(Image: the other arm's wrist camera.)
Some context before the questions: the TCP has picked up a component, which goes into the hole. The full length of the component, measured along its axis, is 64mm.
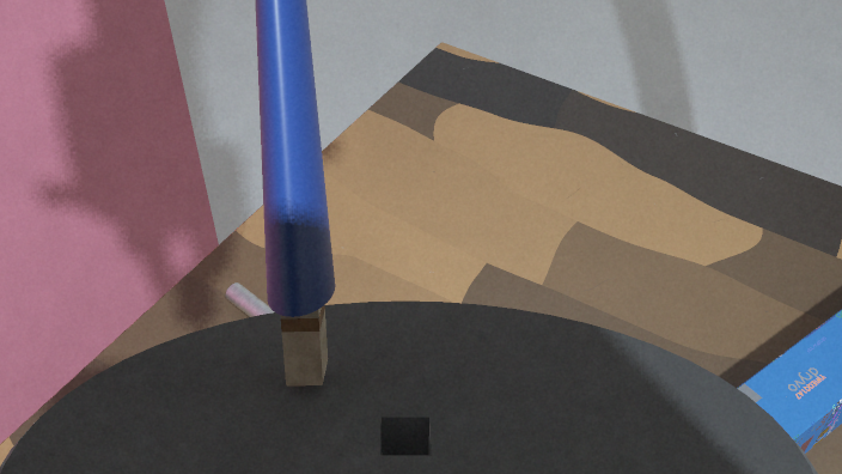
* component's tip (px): [307, 373]
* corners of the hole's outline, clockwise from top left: [381, 417], [429, 417], [431, 455], [379, 455]
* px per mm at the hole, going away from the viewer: 7.8
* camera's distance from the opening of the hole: 6.0 cm
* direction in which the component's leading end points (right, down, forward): [0.03, 0.93, 0.37]
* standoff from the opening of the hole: 0.6 mm
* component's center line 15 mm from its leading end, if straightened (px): [298, 163]
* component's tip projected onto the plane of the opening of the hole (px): [308, 381]

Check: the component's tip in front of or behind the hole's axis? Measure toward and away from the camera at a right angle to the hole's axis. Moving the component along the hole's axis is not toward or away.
behind

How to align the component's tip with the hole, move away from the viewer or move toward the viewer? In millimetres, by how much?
8.2 mm toward

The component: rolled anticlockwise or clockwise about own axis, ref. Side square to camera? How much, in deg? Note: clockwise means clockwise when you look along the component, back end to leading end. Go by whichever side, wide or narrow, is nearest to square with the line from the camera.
7 degrees clockwise

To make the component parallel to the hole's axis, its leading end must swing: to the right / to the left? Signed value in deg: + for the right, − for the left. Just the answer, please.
-2

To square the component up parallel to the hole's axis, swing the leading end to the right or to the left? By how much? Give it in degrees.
2 degrees left

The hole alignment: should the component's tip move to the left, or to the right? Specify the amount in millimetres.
6.4 mm right

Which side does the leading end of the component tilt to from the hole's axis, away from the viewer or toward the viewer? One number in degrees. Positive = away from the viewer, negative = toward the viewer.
-2

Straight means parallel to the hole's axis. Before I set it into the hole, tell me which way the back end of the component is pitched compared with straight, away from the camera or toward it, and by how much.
Away from the camera by 2°
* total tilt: 2 degrees
